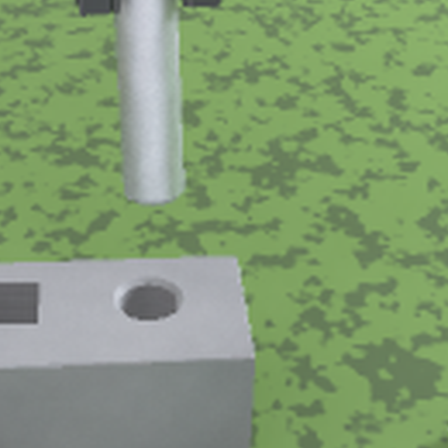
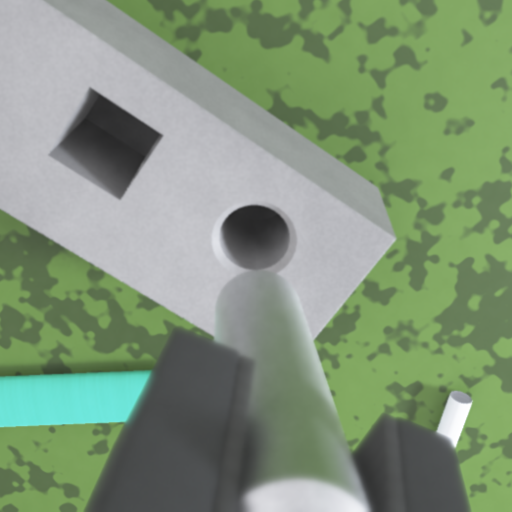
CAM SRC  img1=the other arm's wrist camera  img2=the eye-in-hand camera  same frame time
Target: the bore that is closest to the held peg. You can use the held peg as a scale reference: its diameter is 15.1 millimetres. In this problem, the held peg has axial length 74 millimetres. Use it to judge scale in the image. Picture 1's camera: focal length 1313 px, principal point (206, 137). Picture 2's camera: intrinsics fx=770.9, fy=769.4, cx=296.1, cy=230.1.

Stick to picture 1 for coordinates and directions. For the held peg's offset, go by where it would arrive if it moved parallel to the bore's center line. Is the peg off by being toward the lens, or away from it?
Away from the lens, 0.8 mm.
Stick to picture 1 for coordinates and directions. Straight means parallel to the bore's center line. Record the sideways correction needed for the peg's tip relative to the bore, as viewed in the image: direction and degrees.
Left, 3°
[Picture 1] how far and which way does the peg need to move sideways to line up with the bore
1.4 mm left
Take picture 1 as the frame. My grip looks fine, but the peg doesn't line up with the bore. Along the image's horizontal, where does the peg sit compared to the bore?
To the right of it.
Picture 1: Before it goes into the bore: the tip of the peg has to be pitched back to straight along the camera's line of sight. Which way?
Away from the lens
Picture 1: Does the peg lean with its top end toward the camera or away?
away
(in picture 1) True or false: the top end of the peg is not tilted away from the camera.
False
